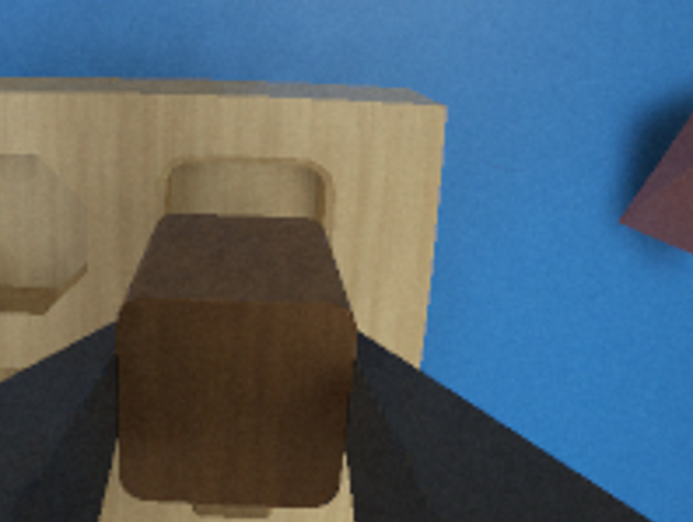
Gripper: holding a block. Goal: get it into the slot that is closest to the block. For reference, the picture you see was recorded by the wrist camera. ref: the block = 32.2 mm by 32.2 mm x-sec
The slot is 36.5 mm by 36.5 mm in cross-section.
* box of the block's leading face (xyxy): [153, 212, 327, 376]
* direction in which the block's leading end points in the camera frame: [0.07, -0.29, 0.95]
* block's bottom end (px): [237, 297]
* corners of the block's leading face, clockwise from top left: [154, 212], [327, 218], [315, 376], [153, 370]
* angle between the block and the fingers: 0 degrees

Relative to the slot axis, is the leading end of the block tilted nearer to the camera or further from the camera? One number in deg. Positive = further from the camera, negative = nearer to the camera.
0
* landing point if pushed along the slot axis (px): [239, 248]
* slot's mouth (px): [243, 244]

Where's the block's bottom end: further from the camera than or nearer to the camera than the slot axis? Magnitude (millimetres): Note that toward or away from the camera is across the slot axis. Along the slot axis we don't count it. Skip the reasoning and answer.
1.1 mm further
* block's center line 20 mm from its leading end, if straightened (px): [236, 337]
